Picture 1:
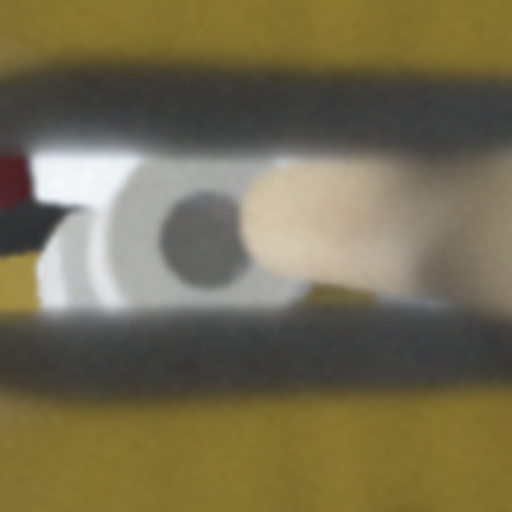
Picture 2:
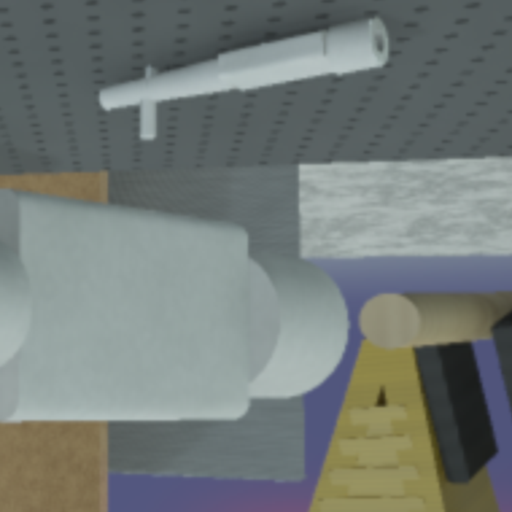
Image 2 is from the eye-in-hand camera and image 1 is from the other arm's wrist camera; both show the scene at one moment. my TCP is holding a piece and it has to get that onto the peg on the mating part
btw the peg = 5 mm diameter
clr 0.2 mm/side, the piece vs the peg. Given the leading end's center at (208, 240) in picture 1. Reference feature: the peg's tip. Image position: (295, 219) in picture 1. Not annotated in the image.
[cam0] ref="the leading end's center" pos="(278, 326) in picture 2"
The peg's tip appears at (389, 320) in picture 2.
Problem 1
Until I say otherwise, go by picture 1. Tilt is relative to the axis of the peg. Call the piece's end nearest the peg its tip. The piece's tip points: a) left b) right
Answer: a
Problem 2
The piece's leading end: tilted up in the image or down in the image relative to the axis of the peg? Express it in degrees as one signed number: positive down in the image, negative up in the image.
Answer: -7
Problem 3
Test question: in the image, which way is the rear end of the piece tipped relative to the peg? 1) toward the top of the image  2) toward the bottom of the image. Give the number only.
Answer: 2
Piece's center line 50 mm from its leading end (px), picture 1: (126, 299)
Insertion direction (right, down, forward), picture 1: [0.28, 0.02, -0.96]
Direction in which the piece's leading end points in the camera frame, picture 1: [0.20, -0.09, -0.97]
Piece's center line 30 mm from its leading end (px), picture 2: (28, 308)
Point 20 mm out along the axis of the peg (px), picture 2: (297, 326)
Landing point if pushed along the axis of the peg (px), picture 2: (371, 320)
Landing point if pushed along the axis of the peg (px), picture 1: (300, 252)
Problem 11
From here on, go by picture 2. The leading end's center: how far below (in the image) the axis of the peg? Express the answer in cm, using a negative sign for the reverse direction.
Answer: 0.0
